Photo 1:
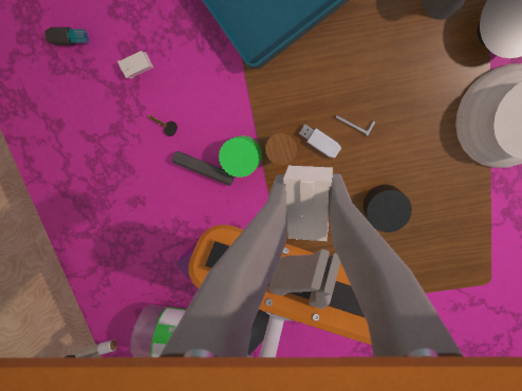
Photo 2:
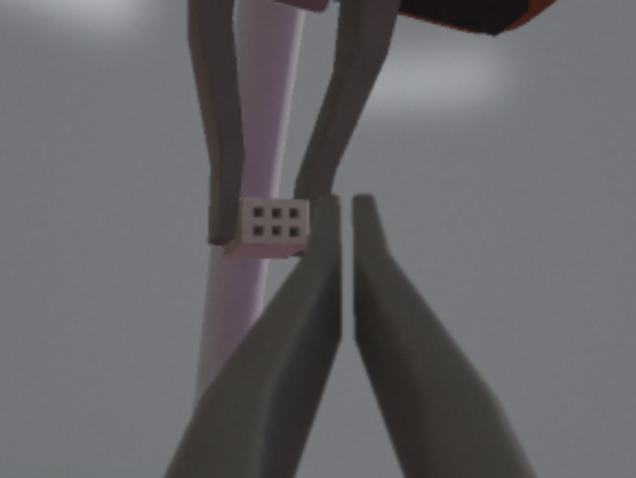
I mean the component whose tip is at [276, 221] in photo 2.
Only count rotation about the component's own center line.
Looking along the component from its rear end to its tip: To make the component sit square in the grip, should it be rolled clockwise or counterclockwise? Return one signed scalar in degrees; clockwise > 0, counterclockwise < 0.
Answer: -6.6

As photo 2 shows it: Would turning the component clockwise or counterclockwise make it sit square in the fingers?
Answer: Clockwise

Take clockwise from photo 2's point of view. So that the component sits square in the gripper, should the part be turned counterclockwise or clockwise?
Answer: Clockwise

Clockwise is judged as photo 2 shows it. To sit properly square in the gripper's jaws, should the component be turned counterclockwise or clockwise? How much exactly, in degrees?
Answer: Clockwise, 6.6°

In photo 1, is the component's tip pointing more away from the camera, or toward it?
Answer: Away
